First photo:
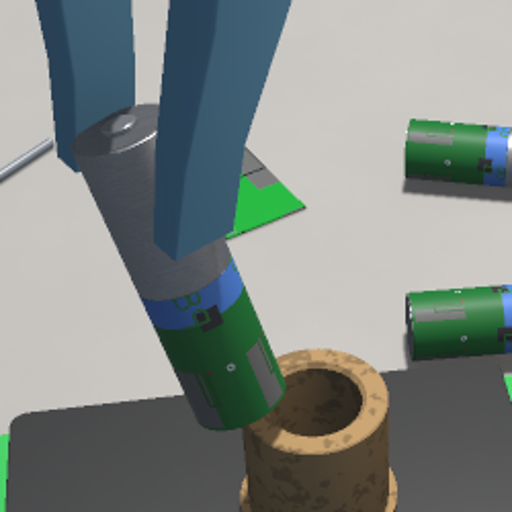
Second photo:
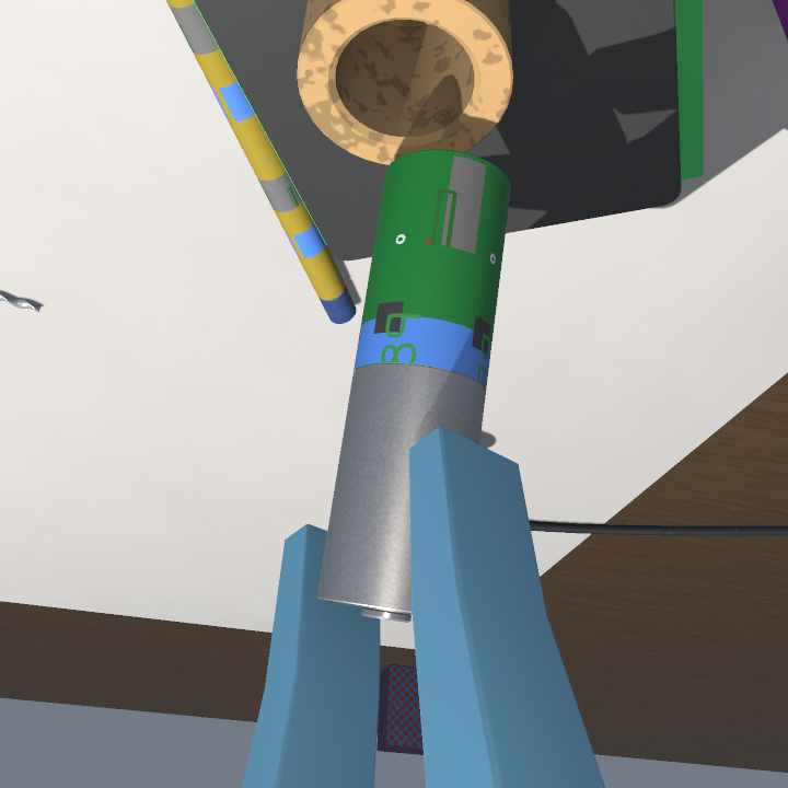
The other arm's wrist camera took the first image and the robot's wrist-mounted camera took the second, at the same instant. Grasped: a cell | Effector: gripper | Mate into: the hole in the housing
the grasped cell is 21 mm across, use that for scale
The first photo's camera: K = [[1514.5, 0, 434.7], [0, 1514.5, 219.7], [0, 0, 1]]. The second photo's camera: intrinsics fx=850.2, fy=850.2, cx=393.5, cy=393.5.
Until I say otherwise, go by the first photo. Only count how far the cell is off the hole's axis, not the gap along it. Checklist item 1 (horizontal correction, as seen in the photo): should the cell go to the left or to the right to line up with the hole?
Right
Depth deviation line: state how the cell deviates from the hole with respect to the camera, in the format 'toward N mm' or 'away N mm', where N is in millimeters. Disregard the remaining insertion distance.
toward 3.7 mm
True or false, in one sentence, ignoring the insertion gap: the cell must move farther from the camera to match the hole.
True, it must move farther from the camera.
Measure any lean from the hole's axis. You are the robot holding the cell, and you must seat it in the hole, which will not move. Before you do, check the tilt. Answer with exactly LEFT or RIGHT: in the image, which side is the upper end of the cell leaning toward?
LEFT
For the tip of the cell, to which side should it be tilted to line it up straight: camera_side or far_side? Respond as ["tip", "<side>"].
["tip", "far_side"]
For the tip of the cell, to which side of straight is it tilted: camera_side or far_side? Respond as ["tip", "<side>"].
["tip", "camera_side"]
